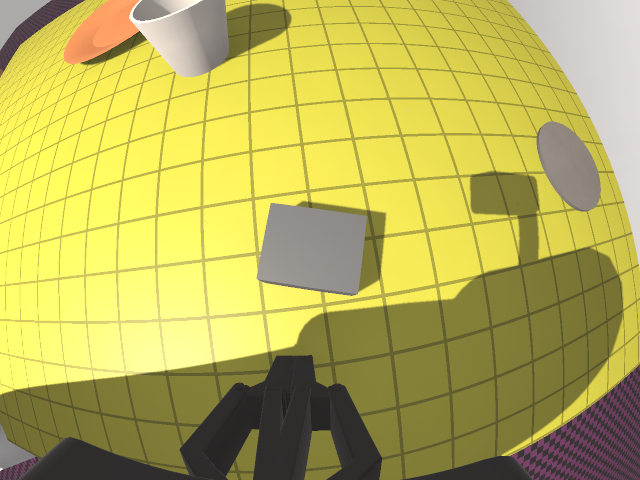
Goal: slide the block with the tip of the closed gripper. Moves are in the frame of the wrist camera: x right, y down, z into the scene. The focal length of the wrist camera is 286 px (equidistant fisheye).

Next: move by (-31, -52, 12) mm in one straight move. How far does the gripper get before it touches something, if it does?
About 47 mm

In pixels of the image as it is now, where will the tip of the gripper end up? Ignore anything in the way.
(242, 276)

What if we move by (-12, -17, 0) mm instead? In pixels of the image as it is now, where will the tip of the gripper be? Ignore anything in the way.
(271, 341)

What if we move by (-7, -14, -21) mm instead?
(277, 363)
